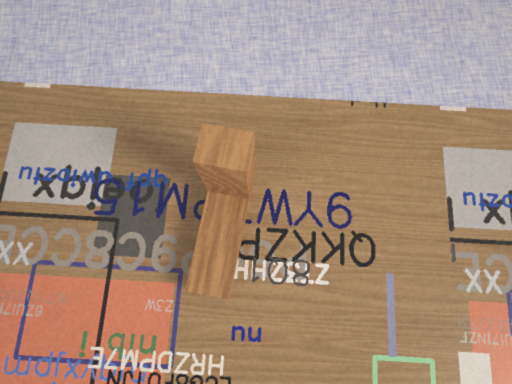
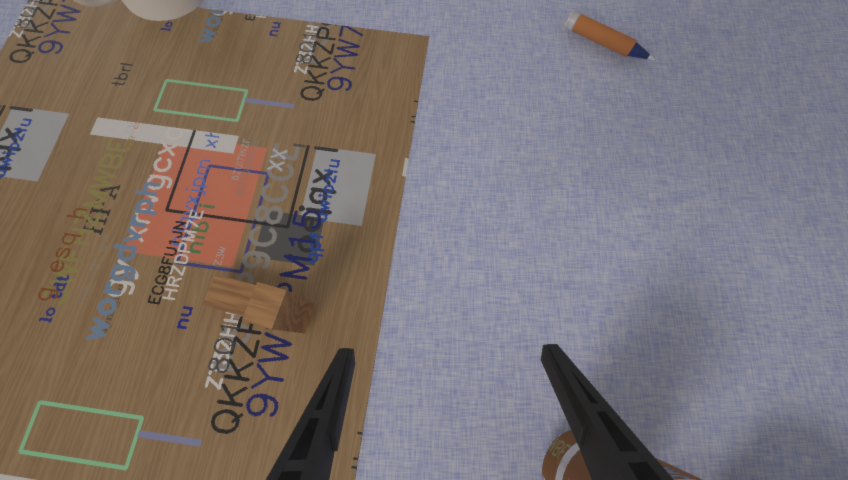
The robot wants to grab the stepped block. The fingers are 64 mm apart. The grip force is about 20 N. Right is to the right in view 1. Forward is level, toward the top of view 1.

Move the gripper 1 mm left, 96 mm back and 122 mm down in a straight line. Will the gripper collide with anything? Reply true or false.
false
